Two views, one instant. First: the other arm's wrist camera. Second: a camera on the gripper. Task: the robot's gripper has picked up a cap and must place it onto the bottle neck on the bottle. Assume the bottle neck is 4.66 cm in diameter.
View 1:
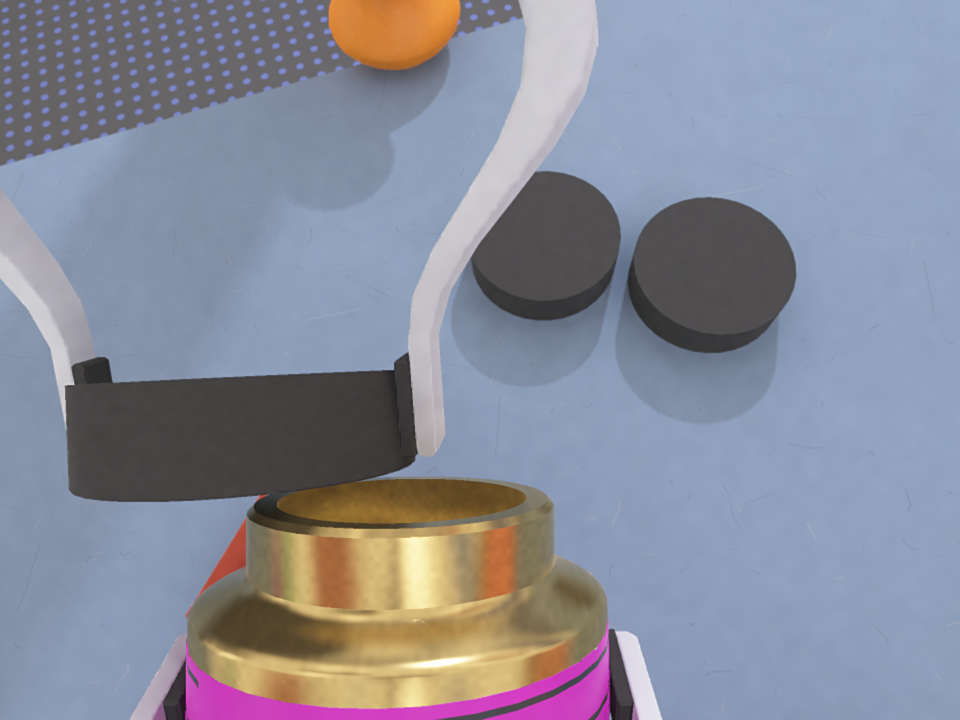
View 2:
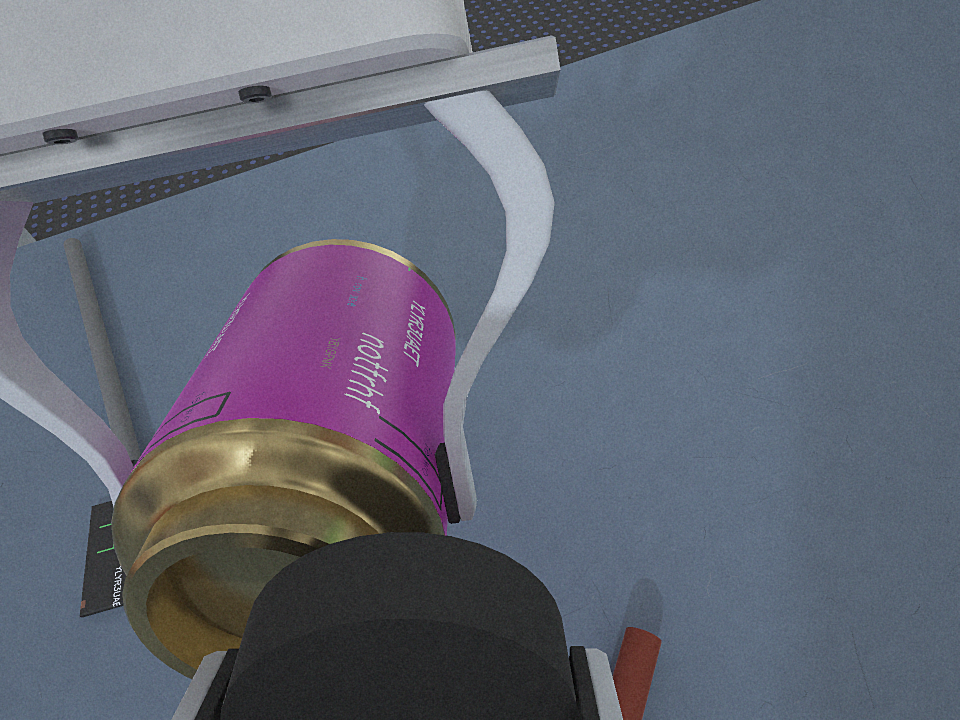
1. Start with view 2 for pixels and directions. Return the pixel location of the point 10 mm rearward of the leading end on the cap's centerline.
(404,700)
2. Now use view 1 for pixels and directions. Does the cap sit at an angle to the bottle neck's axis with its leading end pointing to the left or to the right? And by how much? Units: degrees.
2 degrees right
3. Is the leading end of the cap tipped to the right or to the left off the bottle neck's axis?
Right
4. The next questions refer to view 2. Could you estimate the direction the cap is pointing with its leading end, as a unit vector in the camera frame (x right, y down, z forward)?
[-0.04, -0.52, 0.85]
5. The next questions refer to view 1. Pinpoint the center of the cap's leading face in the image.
(255,470)
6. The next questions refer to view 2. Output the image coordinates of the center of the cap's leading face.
(407,643)
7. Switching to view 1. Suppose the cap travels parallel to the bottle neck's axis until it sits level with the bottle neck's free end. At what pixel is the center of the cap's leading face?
(255,492)
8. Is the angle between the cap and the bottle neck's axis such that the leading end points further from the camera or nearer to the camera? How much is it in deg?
0 degrees
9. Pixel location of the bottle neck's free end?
(404,497)
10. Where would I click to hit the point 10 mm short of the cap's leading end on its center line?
(253,409)
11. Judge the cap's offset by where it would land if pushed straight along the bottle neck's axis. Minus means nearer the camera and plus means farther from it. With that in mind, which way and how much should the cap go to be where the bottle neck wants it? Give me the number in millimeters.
-10.5 mm
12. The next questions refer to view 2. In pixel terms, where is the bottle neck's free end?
(261,624)
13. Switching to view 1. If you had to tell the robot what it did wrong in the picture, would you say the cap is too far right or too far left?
I'd say it's too far left.
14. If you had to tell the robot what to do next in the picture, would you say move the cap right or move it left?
I'd say move it right.
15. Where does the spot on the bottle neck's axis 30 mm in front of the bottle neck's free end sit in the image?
(403,305)
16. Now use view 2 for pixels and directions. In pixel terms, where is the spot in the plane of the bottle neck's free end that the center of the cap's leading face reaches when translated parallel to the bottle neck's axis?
(409,624)
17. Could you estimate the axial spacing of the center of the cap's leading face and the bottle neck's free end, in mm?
3.7
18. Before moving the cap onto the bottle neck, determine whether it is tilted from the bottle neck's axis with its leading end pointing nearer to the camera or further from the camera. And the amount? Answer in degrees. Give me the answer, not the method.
2 degrees further
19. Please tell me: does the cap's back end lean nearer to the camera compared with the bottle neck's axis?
Yes
